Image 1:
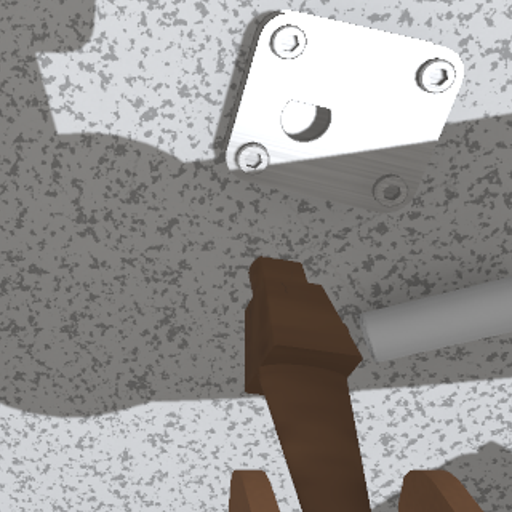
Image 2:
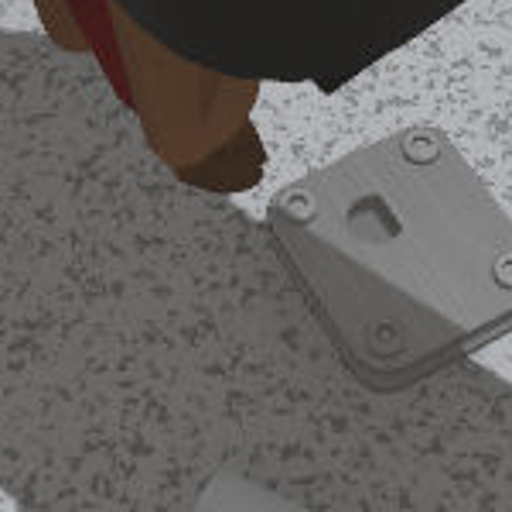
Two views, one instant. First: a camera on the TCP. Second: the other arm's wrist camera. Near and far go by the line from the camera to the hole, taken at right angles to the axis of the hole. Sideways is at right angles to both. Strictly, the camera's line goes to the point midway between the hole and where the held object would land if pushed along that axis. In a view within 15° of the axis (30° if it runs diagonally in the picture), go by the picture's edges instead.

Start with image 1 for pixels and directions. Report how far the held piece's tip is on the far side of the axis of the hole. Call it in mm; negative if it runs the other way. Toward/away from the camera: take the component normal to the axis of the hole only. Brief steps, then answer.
Image 1: tip at [274, 268], hole at [306, 118]
Image 2: tip at [239, 163], hole at [375, 217]
Let g be the gap along the axis, d the offset away from image 1's camera, and s the offset to the right in image 1
s ≈ -17.2 mm
In image 1 it looks 17.7 mm out along the axis: 0.31 g + 0.93 d + 0.2 s = 17.7
In image 2 it looks 8.1 mm out along the axis: 0.54 g - 0.8 d - 0.27 s = 8.1
Solving: g = 26.8 mm, d = 13.8 mm
Final answer: +13.8
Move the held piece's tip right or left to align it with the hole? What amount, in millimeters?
Right, 17.2 mm
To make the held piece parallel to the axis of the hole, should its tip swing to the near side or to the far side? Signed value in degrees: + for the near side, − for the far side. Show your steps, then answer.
If it were straight, the held piece would be seen about 29° from end-on
It's seen about 50° from end-on
Its rear end leans 50 - 29 = 21° to the far side, so its tip points to the near side
Final answer: -21
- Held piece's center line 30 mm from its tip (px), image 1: [317, 434]
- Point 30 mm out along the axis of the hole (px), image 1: [343, 164]
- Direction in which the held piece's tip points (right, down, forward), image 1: [0.01, -0.64, 0.77]
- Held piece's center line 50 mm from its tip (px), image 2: [123, 44]
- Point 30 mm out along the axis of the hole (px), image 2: [375, 110]
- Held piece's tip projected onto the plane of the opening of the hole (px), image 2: [251, 256]
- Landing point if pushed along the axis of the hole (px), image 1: [256, 210]
